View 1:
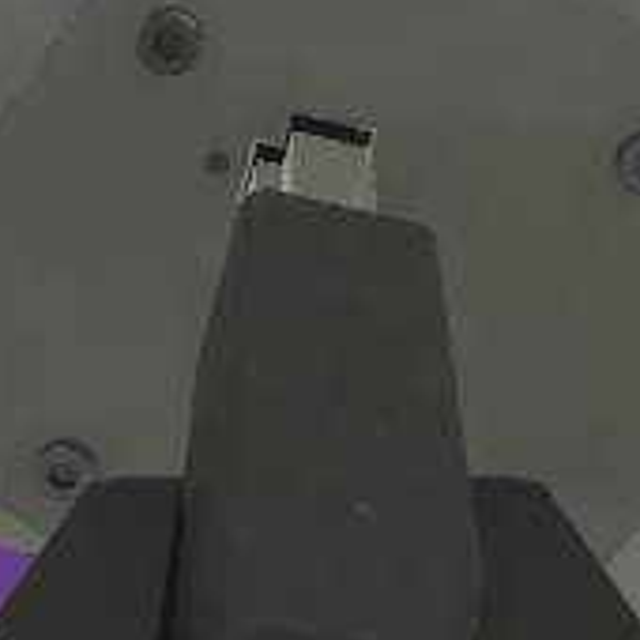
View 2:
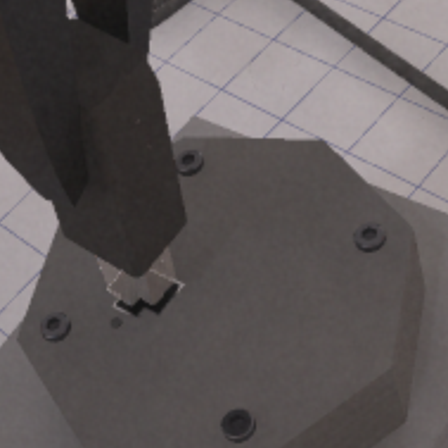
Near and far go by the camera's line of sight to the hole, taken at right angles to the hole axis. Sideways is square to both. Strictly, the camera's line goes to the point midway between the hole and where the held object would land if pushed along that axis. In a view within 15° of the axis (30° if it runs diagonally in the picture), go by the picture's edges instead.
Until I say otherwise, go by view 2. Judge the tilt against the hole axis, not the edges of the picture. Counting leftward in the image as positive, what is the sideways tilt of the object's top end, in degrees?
-6°
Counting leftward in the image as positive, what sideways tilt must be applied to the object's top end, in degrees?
6°
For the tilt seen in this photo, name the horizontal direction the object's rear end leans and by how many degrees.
Right, 6°
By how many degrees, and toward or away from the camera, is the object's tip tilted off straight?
6 degrees, away from the camera.
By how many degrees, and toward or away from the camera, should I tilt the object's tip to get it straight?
6 degrees, toward the camera.
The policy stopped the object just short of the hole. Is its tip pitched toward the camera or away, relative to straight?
Its tip is pitched away from the camera.
